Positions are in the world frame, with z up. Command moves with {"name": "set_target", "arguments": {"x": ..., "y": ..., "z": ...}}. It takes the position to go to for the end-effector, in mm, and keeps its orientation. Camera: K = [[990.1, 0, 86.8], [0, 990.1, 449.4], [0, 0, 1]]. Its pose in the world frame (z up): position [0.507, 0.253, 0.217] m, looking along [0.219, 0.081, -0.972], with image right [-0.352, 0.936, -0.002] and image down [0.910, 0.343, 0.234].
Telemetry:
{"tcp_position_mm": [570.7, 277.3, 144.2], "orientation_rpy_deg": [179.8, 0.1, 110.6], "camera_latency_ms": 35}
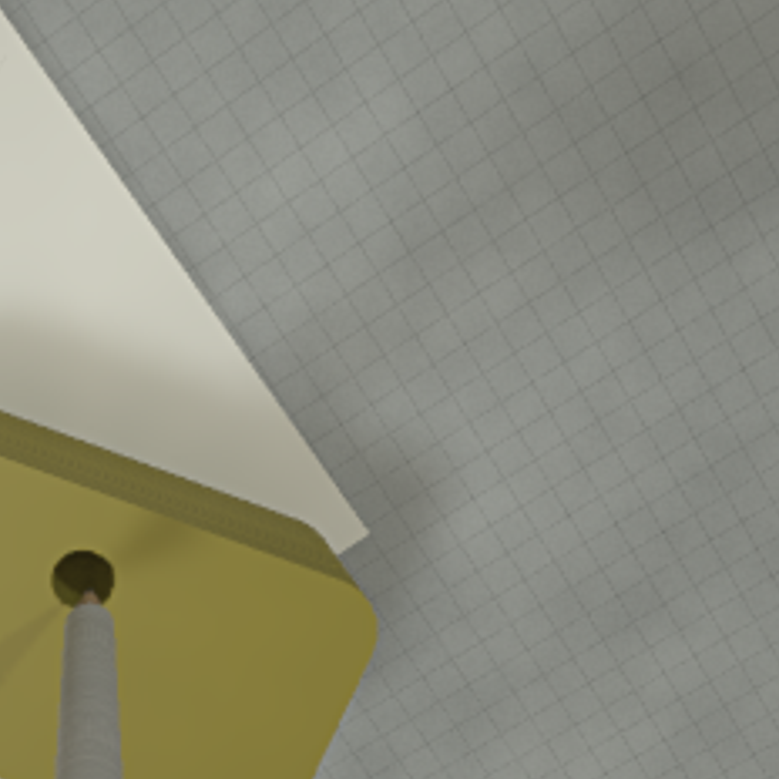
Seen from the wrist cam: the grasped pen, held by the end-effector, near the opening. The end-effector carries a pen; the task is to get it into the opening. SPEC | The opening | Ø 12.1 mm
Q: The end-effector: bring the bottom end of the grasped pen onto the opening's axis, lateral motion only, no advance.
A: {"name": "set_target", "arguments": {"x": 571.1, "y": 276.1, "z": 144.2}}

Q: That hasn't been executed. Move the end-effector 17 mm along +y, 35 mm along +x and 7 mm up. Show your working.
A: Now at [570.7, 277.3, 144.2]
Move by [35.0, 17.0, 7.0]
x: 570.7 + 35.0 = 605.7
y: 277.3 + 17.0 = 294.3
z: 144.2 + 7.0 = 151.2
Final answer: {"name": "set_target", "arguments": {"x": 605.7, "y": 294.3, "z": 151.2}}
